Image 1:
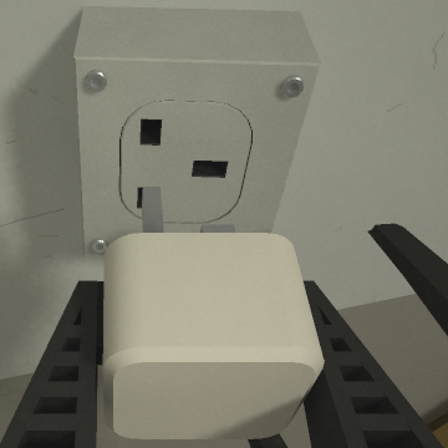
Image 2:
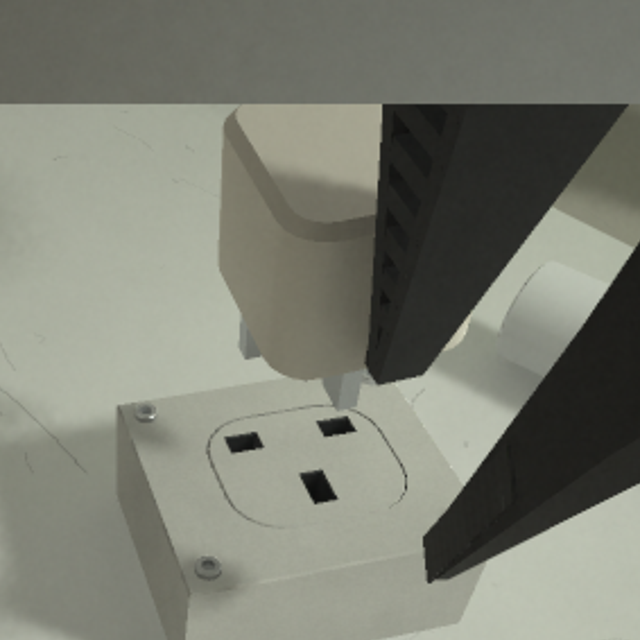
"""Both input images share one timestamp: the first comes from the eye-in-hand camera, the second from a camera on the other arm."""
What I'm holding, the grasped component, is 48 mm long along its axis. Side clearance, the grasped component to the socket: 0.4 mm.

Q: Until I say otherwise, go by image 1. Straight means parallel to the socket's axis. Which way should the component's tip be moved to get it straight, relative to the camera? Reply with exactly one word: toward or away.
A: away
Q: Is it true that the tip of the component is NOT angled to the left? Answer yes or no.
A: no
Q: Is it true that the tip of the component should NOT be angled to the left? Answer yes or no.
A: yes
